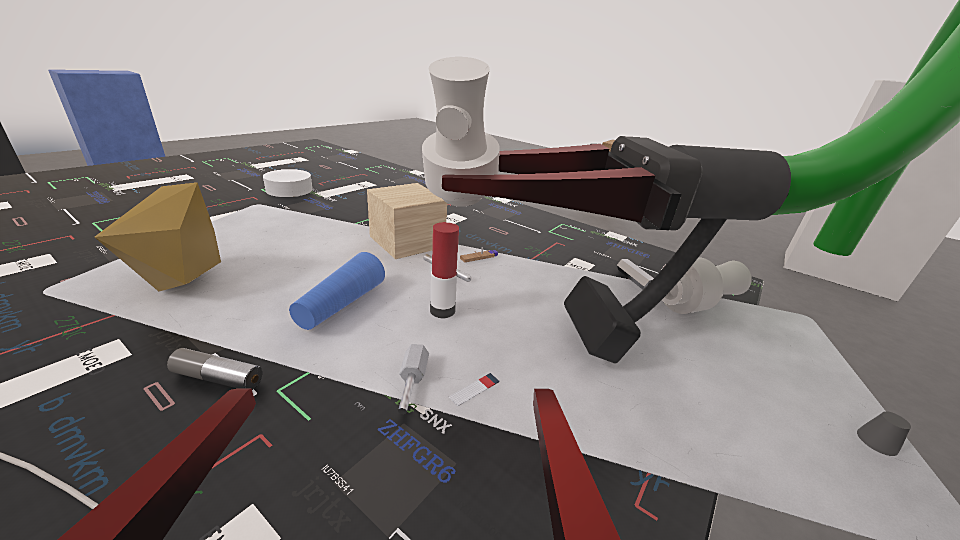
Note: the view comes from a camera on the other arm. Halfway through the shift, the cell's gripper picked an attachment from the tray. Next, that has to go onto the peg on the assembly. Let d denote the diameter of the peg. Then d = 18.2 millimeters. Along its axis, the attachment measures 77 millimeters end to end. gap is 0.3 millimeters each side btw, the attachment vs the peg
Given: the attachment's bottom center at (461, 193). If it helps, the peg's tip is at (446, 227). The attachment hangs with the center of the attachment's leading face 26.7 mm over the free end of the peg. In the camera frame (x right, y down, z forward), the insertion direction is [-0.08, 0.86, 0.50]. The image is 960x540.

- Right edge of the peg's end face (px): (459, 228)
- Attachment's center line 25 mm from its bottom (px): (461, 159)
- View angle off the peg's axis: 67°
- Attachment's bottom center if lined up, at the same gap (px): (447, 189)
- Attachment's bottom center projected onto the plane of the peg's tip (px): (459, 231)

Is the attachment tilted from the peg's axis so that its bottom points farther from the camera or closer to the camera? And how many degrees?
18° farther

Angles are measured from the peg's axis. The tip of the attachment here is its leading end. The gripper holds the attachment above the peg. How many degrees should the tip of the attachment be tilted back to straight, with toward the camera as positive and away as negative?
+18°

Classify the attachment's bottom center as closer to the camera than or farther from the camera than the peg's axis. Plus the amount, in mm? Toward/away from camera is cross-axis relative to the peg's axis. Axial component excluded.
6.0 mm closer

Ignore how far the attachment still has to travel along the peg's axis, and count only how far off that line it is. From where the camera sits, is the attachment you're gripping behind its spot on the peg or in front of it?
In front

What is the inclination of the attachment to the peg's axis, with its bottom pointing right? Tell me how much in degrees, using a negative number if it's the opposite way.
4

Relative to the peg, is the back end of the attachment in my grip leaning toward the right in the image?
No
